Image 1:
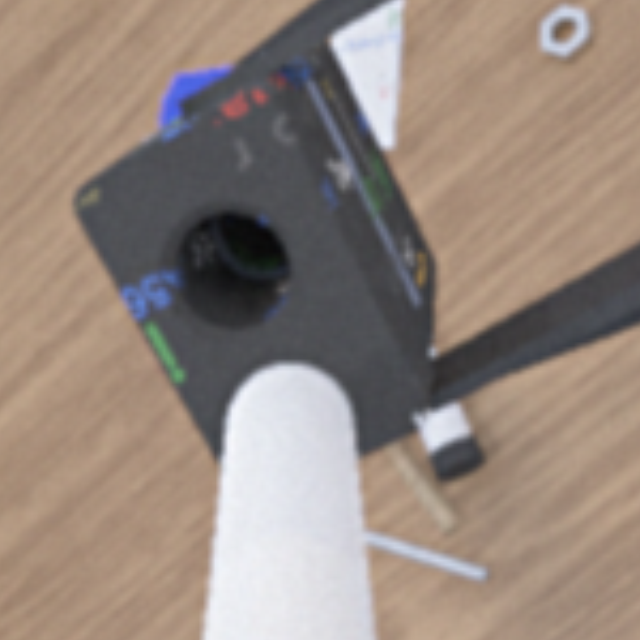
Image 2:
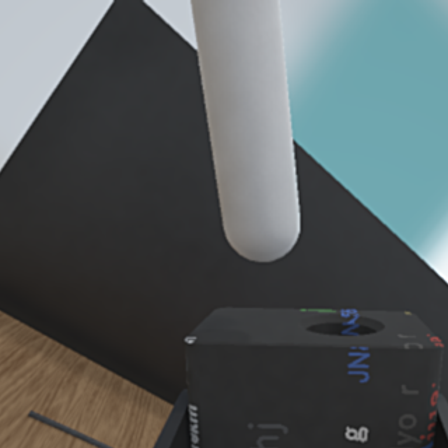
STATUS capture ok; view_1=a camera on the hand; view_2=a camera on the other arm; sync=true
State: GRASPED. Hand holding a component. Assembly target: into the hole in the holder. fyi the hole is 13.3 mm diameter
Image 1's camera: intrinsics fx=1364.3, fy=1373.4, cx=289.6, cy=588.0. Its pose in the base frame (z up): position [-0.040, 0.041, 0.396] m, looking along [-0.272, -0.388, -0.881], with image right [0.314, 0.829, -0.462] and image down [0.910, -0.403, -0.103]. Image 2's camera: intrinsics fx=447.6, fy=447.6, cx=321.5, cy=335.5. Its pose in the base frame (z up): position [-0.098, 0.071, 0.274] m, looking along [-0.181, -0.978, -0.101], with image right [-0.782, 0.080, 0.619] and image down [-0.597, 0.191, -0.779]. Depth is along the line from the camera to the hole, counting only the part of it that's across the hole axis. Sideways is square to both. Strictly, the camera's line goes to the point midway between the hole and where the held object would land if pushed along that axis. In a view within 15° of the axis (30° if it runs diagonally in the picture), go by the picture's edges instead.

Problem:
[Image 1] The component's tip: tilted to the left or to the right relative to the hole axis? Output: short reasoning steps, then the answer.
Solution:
Tip at (290, 405)
30 mm back along its center line: (290, 534)
If it were straight, that would be at (252, 514)
The difference has a component of 42.4 px to the right
At about 11.46 px/mm, that's 42.4 / 11.46 = 3.7 mm
Its back end leans asin(3.7 / 30) = 7° that way, so its tip points to the left
=> Left
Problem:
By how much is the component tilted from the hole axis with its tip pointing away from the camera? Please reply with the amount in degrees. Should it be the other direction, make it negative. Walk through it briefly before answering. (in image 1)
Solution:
Tip at (290, 405)
30 mm back along its center line: (290, 534)
If it were straight, that would be at (252, 514)
The difference has a component of 2.7 px further from the camera
At about 10.55 px/mm, that's 2.7 / 10.55 = 0.3 mm
Its back end leans asin(0.3 / 30) = 1° that way, so its tip points nearer to the camera
=> -1
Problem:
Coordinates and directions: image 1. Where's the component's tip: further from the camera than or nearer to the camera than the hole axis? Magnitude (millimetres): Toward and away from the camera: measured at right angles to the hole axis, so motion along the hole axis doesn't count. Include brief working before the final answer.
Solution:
Image 1: tip at (290, 405), hole at (230, 274)
Image 2: tip at (266, 260), hole at (341, 324)
Let g be the gap along the axis, d the offset away from image 1's camera, and s the offset to the right in image 1
s ≈ 11.9 mm
In image 1 it looks 7.7 mm out along the axis: 0.27 g + 0.95 d - 0.14 s = 7.7
In image 2 it looks 10.5 mm out along the axis: 0.97 g + 0.19 d - 0.16 s = 10.5
Solving: g = 11.5 mm, d = 6.6 mm
=> Further, 6.6 mm
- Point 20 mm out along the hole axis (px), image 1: (200, 321)
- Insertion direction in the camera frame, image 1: [0.11, -0.43, 0.89]
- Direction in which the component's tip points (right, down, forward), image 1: [0.00, -0.49, 0.87]
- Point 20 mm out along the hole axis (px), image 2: (345, 211)
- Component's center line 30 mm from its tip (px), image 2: (242, 62)
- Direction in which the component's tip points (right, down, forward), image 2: [0.08, 0.94, 0.33]
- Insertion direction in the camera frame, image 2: [-0.03, 0.96, 0.27]
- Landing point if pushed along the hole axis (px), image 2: (267, 324)
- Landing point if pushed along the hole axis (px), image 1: (301, 373)
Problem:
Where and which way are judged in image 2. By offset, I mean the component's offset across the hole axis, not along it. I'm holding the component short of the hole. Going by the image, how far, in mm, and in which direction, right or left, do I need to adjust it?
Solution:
13.5 mm, right
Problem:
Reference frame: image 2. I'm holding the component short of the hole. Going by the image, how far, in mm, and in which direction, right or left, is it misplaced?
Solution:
13.5 mm, left
